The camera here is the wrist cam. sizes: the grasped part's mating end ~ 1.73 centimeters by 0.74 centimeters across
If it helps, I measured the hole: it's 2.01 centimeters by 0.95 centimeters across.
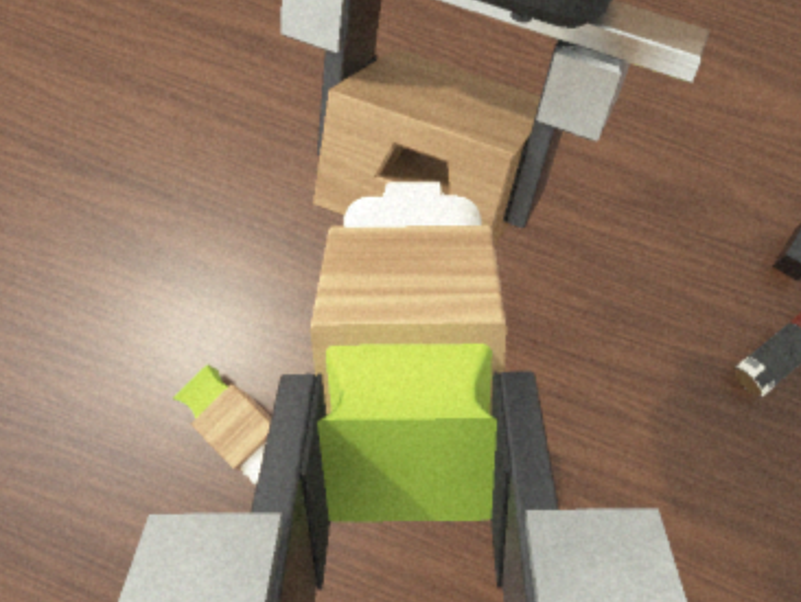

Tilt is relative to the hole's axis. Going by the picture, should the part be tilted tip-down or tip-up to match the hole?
tip-down

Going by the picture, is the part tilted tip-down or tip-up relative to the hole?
tip-up

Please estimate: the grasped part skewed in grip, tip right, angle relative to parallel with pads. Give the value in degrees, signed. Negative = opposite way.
0

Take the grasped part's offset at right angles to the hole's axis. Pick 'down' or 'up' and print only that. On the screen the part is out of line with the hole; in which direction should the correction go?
up

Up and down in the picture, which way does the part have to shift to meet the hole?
Up

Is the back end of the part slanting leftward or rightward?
It slants rightward.

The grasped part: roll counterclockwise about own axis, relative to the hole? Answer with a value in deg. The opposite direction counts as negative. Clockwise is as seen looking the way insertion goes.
13

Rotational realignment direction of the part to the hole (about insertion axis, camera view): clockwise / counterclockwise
clockwise
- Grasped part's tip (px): (413, 197)
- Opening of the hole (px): (417, 172)
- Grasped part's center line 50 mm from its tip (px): (411, 307)
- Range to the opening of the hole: 21.9 cm
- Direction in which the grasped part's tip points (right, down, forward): [-0.01, -0.64, 0.77]
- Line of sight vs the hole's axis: 27°
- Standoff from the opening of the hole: 13.7 mm
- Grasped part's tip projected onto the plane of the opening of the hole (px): (431, 178)
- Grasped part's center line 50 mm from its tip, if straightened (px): (329, 286)
